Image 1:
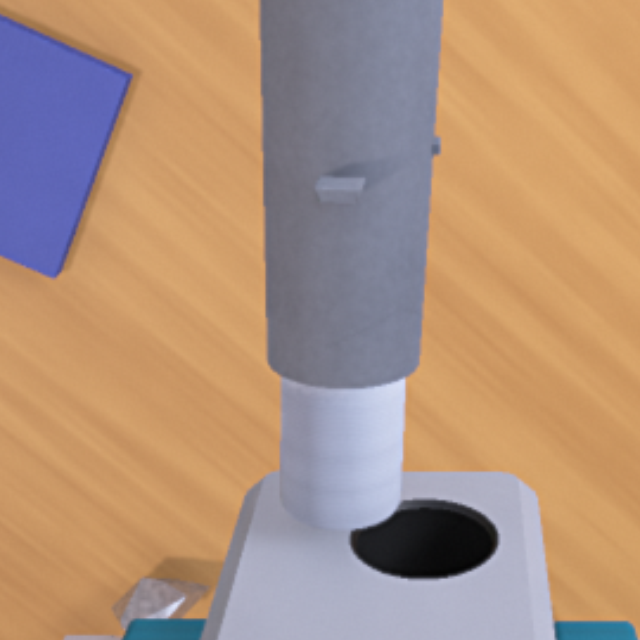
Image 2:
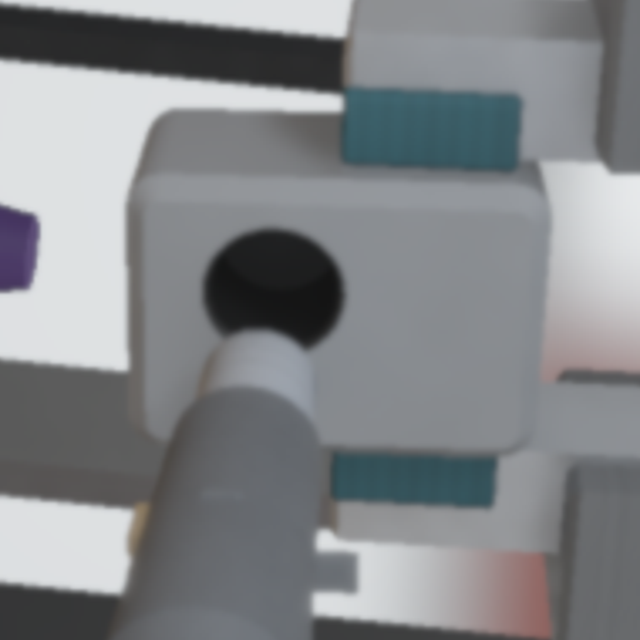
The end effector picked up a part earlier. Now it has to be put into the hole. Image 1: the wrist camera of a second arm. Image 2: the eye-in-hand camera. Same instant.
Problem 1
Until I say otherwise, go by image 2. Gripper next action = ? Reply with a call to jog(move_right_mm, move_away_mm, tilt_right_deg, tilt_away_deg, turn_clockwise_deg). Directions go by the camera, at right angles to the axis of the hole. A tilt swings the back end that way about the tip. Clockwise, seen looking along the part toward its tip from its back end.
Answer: jog(0.4, -7.3, 2, 2, 0)
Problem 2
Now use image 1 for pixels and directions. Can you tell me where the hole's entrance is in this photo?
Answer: (424, 537)
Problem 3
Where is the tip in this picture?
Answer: (340, 501)
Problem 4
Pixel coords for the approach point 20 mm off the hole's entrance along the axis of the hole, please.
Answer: (426, 322)
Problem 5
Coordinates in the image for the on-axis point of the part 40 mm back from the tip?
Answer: (351, 32)
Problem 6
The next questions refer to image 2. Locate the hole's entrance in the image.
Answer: (273, 293)
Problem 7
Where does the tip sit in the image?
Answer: (259, 381)
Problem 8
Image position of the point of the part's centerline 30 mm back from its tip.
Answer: (224, 566)
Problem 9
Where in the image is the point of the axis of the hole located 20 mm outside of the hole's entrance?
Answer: (261, 405)
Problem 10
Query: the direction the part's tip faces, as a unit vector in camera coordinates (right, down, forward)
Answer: [0.05, -0.34, 0.94]
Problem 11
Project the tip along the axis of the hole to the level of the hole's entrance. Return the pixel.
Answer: (260, 366)
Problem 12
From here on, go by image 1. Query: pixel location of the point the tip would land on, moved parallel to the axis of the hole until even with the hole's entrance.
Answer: (341, 529)
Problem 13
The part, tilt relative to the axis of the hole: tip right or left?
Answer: Left
